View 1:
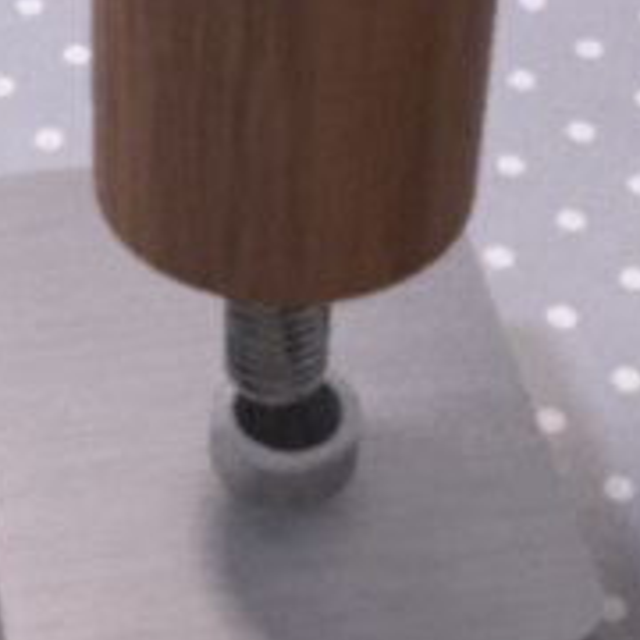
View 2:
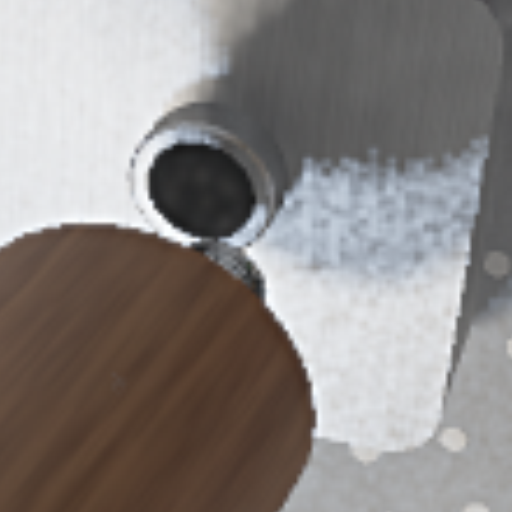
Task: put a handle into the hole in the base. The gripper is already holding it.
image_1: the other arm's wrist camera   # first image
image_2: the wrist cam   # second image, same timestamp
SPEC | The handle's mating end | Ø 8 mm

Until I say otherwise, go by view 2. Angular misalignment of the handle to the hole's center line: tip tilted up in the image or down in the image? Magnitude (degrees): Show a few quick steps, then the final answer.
Tip at [219, 282]
30 mm back along its center line: [75, 464]
If it were straight, that would be at [107, 463]
The difference has a component of 0.1 px down in the image
At about 13.11 px/mm, that's 0.1 / 13.11 = 0.0 mm
Its tail end leans asin(0.0 / 30) = 0° that way
Answer: 0°
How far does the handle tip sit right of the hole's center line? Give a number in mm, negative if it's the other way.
+3.3
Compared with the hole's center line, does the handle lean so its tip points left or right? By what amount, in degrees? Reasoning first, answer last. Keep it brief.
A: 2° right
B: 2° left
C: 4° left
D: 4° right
Tip at [219, 282]
30 mm back along its center line: [75, 464]
If it were straight, that would be at [107, 463]
The difference has a component of 32.0 px left
At about 14.82 px/mm, that's 32.0 / 14.82 = 2.2 mm
Its tail end leans asin(2.2 / 30) = 4° that way, so its tip points right
Answer: D
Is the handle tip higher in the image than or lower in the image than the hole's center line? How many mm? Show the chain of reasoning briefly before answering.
Tip at [219, 282], hole at [201, 191]
Gap along the axis ≈ 10.3 mm
Pushed straight in, it lands at [250, 232]
Its miss has a component of 43.4 px down in the image
Scale that way ≈ 11.23 px/mm
Offset = 43.4 / 11.23 = 3.9 mm
Answer: lower, 3.9 mm
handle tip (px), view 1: [275, 368]
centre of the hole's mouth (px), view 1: [287, 409]
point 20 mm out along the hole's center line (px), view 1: [308, 232]
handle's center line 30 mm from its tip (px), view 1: [290, 43]
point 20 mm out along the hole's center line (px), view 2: [131, 290]
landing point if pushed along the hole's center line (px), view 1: [265, 455]
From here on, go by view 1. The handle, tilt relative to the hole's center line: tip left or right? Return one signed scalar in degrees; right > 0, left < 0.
+2
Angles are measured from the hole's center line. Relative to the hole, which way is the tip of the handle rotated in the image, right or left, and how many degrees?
Right, 2 degrees
